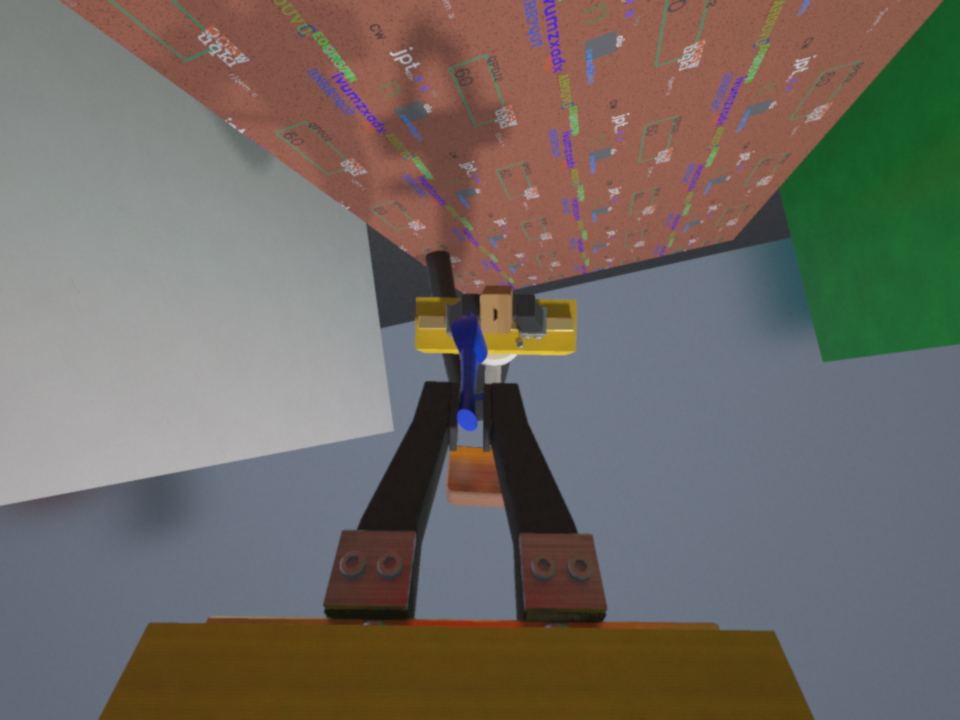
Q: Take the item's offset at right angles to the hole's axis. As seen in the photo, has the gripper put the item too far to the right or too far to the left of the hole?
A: It has put it too far to the left.
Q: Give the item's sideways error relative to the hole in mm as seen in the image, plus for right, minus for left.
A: -8.1 mm
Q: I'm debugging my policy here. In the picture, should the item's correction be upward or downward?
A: Downward
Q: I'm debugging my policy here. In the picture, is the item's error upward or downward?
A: Upward
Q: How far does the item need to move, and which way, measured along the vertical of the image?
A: 7.6 mm toward the bottom
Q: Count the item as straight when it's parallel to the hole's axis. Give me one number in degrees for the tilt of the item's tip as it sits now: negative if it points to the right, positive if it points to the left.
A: +6°
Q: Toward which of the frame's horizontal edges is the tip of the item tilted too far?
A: Toward the top edge
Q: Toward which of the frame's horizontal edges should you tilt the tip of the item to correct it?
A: Toward the bottom edge
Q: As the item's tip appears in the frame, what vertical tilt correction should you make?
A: Tip tilted down
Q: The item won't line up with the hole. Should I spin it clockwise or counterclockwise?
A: Spin it 13° clockwise.
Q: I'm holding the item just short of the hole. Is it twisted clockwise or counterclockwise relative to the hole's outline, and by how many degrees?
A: Counterclockwise, 13 degrees.
